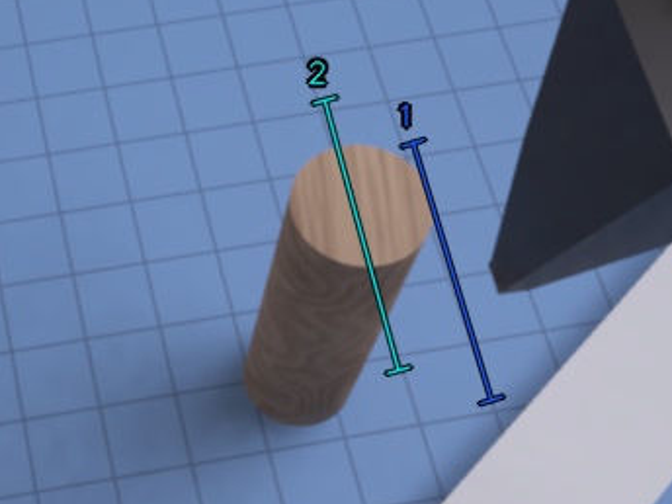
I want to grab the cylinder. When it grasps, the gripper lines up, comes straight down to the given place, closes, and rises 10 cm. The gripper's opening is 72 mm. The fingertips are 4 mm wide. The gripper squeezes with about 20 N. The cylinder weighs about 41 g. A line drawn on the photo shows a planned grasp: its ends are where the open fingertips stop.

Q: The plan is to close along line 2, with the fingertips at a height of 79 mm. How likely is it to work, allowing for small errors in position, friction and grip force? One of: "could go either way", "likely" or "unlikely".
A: likely
